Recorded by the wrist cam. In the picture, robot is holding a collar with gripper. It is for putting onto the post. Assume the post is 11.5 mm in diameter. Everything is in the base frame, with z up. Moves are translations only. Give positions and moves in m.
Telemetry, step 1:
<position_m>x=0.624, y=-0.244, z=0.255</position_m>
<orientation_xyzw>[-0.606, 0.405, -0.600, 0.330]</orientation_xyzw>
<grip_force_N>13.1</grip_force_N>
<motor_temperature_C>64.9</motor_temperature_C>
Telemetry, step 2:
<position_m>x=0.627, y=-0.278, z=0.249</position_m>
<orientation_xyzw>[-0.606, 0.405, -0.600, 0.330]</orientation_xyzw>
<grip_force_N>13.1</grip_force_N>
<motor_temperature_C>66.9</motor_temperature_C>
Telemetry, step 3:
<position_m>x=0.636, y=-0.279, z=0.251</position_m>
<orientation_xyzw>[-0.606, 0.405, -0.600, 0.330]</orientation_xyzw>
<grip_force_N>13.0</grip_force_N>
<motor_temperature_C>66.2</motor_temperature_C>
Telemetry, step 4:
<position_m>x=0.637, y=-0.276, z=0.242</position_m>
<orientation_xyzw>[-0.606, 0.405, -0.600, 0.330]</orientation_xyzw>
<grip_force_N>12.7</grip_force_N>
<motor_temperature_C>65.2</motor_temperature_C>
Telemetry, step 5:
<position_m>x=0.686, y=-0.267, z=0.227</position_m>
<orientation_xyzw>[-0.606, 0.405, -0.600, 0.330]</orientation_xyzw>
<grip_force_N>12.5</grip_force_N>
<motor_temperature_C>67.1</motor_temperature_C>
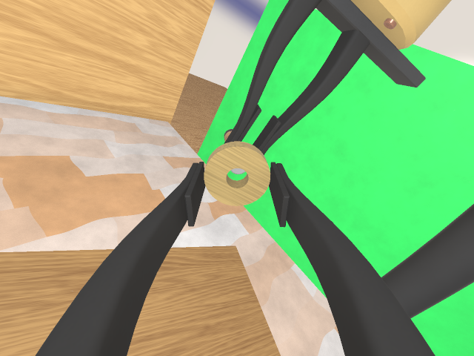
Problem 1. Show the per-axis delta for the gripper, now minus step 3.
x=0.050, y=0.012, z=-0.024
